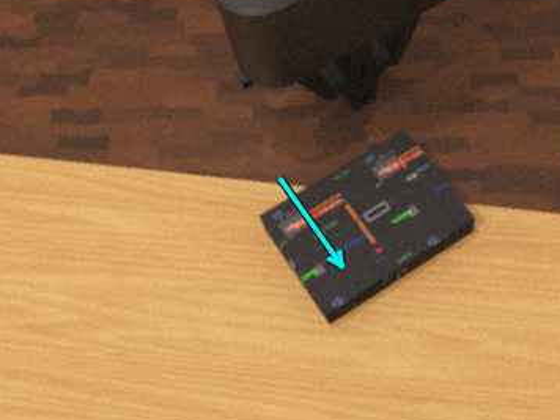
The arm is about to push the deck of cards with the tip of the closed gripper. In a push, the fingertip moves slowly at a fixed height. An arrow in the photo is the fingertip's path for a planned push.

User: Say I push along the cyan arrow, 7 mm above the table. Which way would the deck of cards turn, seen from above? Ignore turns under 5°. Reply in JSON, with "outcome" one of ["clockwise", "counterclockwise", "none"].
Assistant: {"outcome": "counterclockwise"}
